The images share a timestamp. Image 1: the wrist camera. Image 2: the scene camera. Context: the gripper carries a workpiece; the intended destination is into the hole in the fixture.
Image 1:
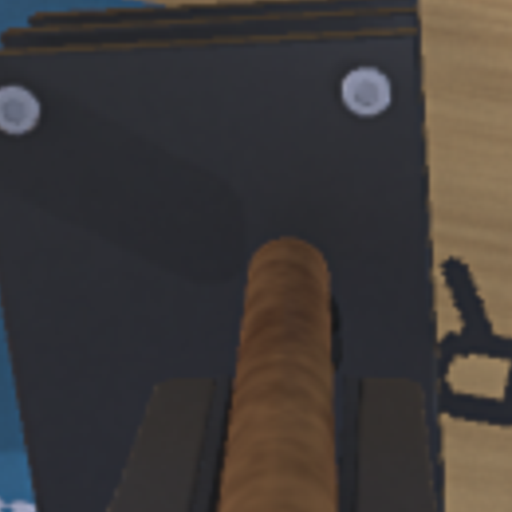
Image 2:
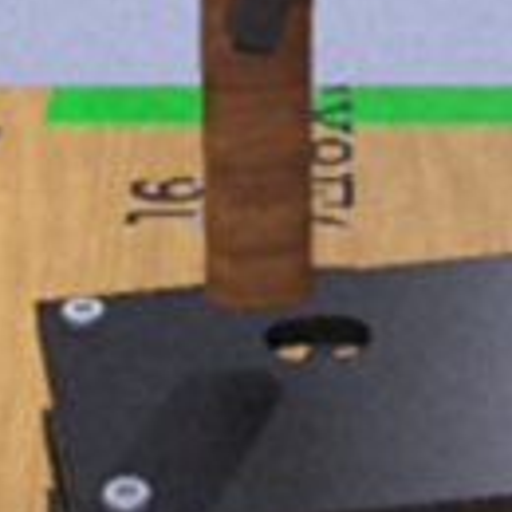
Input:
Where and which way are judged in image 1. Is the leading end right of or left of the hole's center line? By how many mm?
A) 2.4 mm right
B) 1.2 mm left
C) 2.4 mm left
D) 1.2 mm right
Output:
C

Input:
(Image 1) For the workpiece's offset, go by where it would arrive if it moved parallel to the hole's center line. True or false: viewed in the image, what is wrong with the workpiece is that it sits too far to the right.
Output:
False

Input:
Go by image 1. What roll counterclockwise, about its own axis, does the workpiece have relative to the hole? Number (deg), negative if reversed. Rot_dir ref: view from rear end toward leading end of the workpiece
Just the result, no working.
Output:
-3.0

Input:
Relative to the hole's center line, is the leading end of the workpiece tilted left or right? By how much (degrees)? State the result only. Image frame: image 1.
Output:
left, 4.1°

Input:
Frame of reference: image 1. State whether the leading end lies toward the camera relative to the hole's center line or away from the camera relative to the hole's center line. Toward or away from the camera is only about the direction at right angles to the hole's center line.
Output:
toward

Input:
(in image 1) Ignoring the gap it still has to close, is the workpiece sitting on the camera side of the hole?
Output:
Yes
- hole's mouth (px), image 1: (302, 333)
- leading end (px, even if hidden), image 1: (289, 293)
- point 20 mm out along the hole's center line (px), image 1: (286, 402)
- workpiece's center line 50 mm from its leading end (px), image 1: (280, 502)
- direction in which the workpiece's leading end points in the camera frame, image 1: [-0.08, -0.38, 0.92]
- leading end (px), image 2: (259, 293)
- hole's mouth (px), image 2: (317, 336)
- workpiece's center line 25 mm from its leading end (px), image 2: (256, 92)
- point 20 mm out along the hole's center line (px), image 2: (321, 187)
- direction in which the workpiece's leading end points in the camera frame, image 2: [0.09, 0.88, 0.47]
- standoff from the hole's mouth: 6.8 mm
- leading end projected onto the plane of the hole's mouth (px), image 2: (258, 343)
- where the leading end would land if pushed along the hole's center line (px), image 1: (294, 273)
